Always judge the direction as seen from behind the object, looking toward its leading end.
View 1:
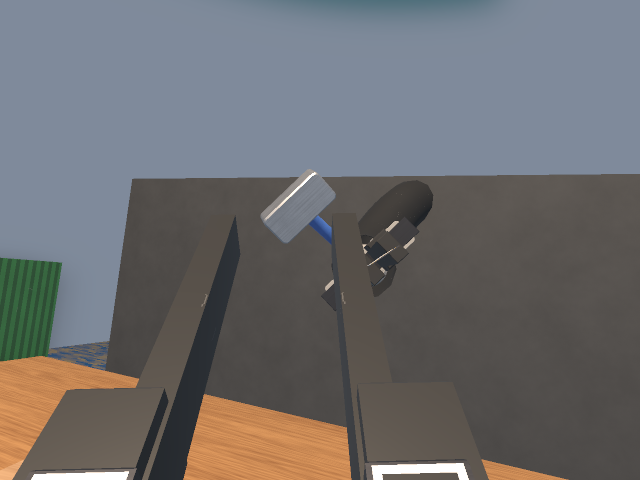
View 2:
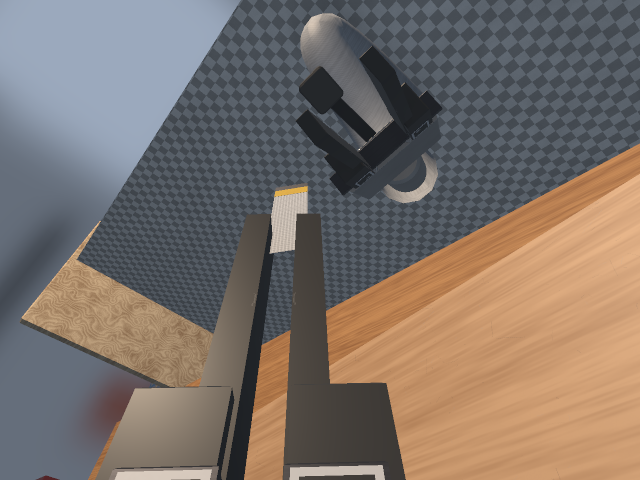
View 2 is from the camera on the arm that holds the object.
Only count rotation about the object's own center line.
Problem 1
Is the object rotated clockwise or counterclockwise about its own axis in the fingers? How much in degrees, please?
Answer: Counterclockwise, 9°
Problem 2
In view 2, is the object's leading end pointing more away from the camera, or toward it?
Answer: Away
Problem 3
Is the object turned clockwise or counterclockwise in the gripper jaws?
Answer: Counterclockwise
